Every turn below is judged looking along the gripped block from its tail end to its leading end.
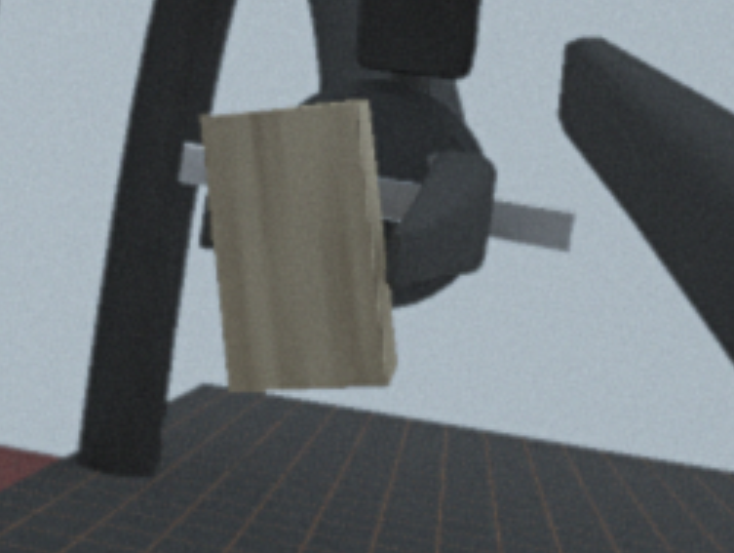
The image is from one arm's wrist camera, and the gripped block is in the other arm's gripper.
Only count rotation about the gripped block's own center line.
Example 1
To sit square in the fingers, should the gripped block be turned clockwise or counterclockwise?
Counterclockwise
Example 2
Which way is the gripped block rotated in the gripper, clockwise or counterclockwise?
Clockwise
